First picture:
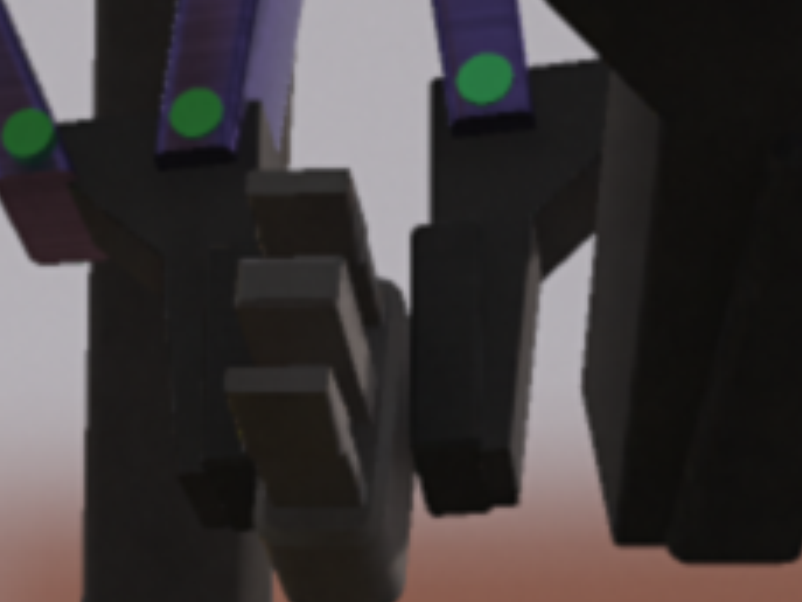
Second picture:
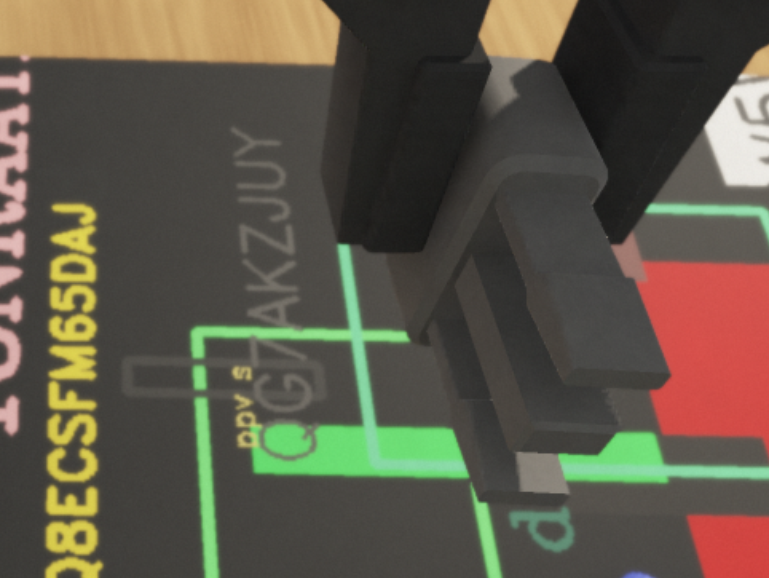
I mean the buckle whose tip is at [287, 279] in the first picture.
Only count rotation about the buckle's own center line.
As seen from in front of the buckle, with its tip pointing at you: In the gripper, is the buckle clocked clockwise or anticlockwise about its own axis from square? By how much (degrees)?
clockwise, 5°

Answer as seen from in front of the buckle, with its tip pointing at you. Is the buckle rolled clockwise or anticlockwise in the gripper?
clockwise

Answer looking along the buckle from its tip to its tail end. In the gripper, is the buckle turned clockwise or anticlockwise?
clockwise

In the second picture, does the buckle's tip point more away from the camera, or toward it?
toward
